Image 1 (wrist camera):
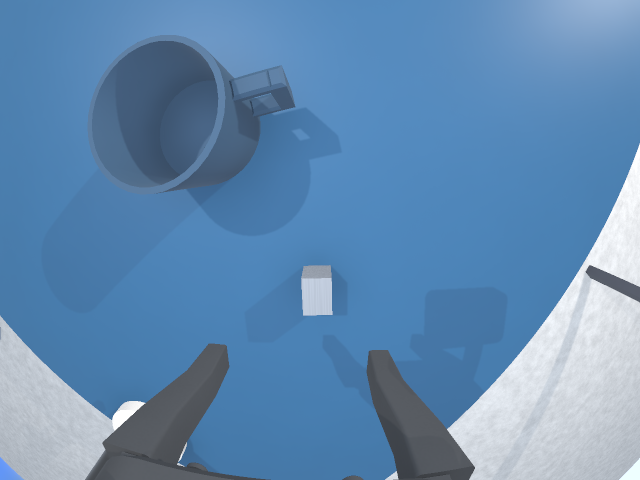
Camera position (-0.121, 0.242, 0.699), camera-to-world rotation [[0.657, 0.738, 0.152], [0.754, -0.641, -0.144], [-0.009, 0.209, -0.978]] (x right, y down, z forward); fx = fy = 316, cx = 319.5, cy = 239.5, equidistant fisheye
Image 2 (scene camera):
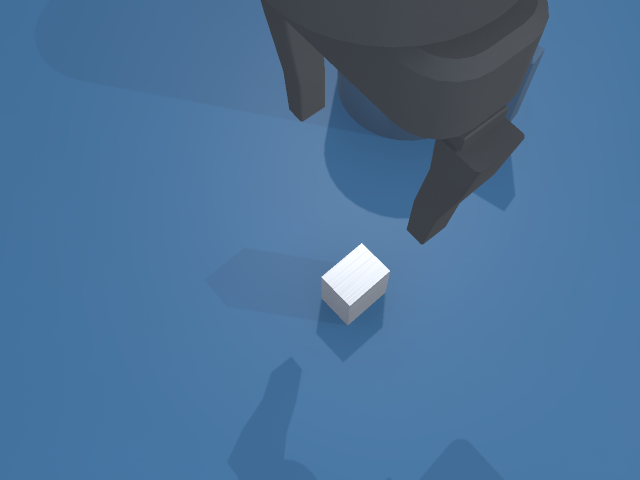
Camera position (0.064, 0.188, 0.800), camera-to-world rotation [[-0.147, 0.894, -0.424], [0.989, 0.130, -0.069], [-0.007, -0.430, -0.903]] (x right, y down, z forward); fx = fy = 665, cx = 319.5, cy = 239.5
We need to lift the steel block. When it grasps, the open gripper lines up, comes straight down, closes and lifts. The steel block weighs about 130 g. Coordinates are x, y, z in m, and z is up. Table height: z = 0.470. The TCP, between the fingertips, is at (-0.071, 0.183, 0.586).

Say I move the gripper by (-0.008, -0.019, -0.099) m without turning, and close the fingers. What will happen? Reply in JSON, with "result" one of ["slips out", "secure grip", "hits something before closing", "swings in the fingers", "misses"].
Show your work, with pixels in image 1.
Open fingertips: (240, 288) and (321, 291)
Their height above the table: 0.016 m
Way in: a finger hits the steel block at (322, 290).
Answer: {"result": "hits something before closing"}

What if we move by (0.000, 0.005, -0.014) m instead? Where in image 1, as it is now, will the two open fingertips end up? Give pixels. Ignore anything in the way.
(242, 335) and (371, 339)

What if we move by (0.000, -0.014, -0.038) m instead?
(230, 332) and (338, 337)

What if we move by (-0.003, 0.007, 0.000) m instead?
(233, 344) and (376, 349)

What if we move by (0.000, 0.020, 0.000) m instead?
(260, 331) and (406, 333)
